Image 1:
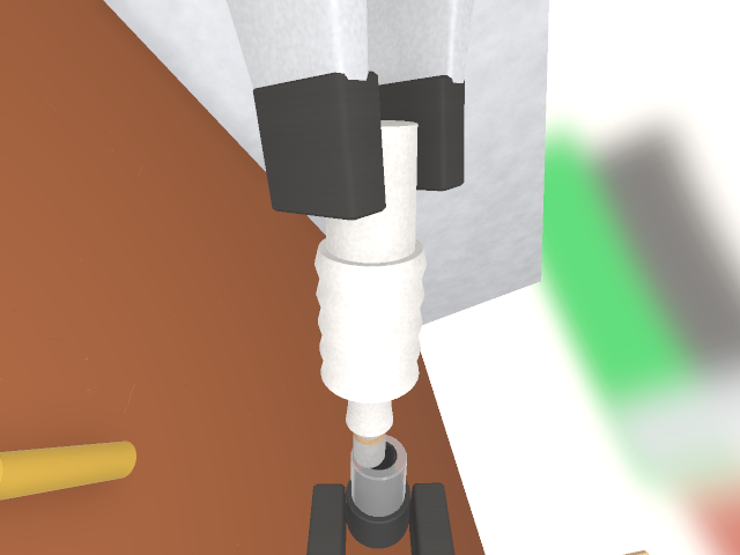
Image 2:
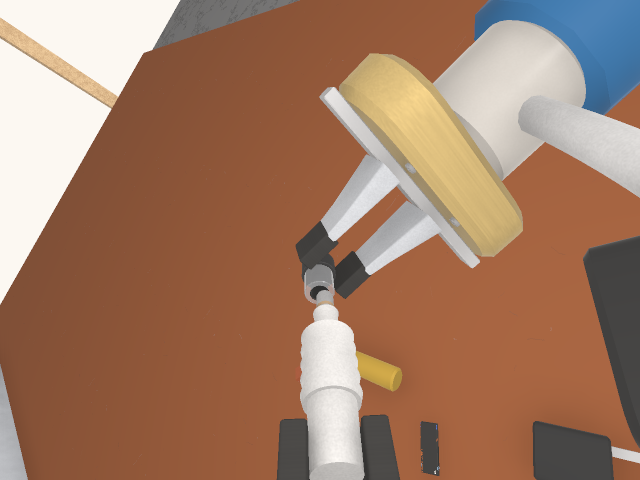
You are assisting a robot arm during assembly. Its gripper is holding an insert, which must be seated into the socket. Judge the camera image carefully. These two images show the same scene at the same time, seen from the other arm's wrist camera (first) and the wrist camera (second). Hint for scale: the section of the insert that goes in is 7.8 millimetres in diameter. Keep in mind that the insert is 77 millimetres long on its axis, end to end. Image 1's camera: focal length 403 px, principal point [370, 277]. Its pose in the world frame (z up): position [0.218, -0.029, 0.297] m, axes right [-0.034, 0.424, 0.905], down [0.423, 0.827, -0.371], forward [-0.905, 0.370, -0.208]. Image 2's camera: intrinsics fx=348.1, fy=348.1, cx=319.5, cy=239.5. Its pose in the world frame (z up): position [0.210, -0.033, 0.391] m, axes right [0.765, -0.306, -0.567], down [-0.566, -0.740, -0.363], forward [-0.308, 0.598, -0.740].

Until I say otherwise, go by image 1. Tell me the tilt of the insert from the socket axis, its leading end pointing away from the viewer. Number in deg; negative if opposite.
0
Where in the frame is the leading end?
[369, 456]
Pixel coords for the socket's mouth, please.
[378, 454]
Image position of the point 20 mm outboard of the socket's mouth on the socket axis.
[380, 391]
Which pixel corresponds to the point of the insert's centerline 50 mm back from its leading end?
[370, 272]
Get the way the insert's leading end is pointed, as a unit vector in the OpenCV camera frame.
[-0.01, 0.91, 0.42]
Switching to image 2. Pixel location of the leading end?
[324, 295]
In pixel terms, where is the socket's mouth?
[319, 293]
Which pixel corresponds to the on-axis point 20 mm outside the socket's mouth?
[321, 324]
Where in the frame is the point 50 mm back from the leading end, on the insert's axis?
[331, 390]
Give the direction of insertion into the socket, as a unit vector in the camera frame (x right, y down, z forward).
[-0.03, -0.51, 0.86]
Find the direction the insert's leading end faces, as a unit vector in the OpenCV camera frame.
[-0.03, -0.51, 0.86]
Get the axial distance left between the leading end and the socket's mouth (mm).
0.3 mm
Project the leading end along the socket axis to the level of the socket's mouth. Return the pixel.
[324, 295]
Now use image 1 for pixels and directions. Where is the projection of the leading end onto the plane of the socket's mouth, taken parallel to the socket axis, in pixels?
[369, 457]
